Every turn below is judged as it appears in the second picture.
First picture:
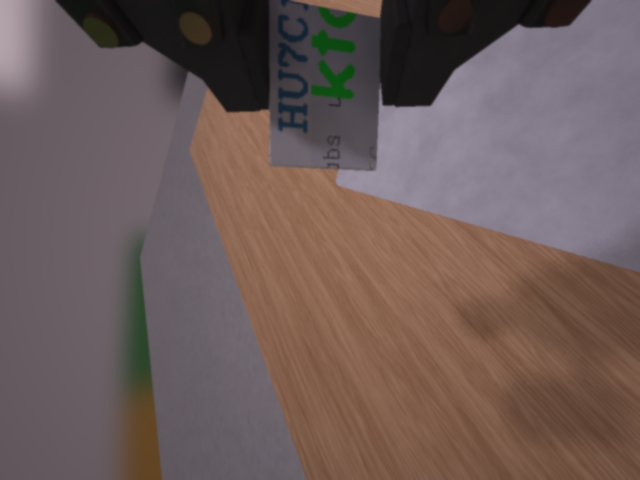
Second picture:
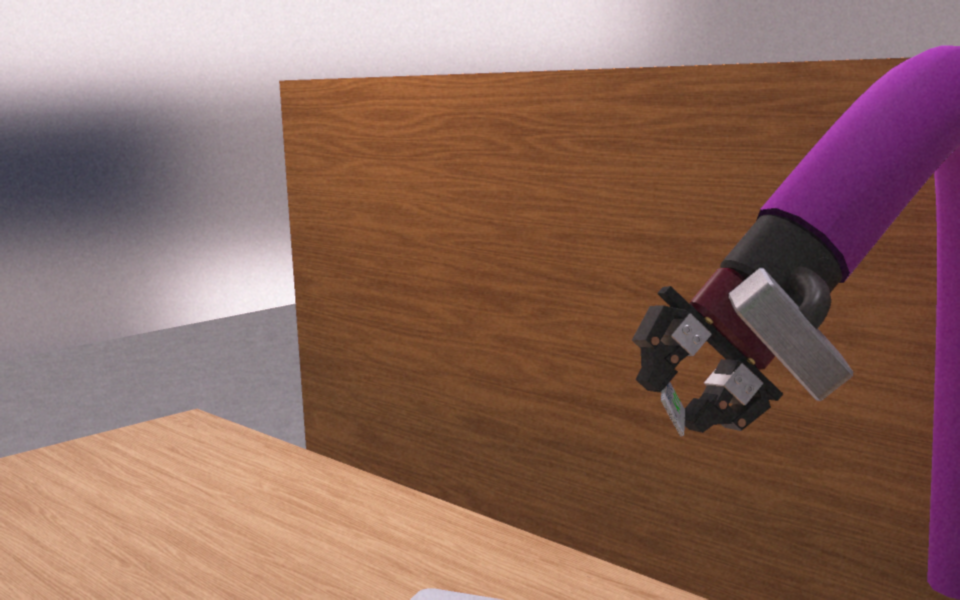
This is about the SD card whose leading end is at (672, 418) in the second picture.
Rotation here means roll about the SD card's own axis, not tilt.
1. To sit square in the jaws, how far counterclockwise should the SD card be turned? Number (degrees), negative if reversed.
+17.9
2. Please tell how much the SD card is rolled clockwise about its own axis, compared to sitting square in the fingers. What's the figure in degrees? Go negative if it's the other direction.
+17.9
